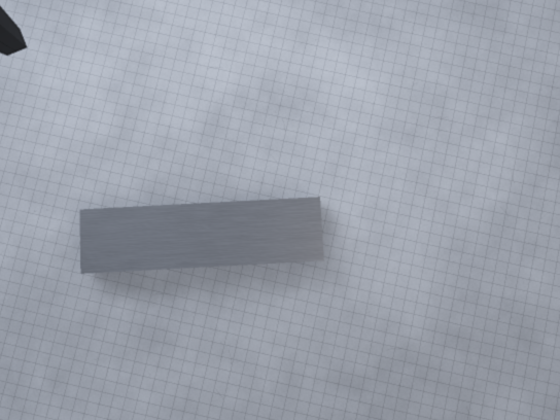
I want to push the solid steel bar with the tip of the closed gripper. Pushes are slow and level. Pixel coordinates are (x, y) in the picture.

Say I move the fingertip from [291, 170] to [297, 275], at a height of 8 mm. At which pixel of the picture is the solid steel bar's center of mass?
[203, 234]

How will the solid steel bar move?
It slides, and turns clockwise by about 30° (seen from above).
